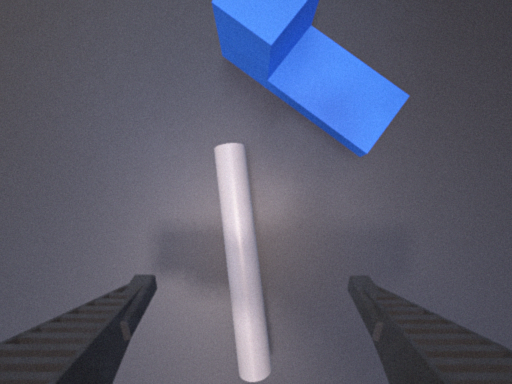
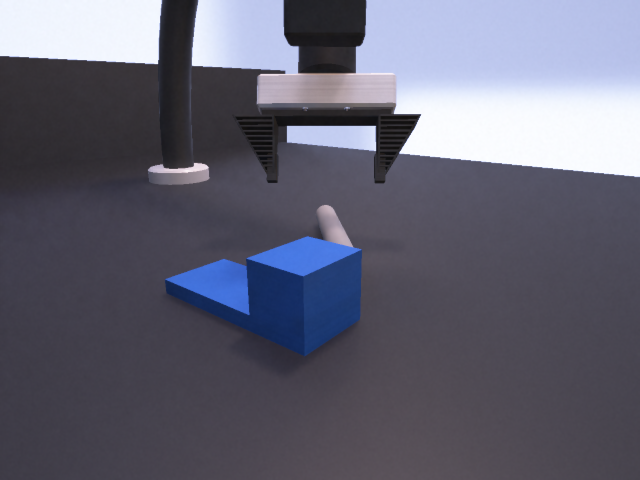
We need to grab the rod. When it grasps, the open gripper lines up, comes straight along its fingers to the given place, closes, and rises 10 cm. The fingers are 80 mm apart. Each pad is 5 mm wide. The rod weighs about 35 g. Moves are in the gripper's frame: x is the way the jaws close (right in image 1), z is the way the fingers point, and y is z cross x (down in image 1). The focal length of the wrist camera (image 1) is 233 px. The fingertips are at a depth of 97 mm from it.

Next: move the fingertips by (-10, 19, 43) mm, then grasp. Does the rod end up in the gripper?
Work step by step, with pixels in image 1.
Open fingertips: (172, 256) and (301, 257)
Their height above the table: 6 mm
Way in: clear.
The fingers overlap it by 16 mm from their tips.
Width at the pads: 19 mm
Once gripped, the pads press on it about 5° from head-on.
Weight: about 35 g
Center of mass: (242, 254)
The pads can hold that.
Answer: Yes
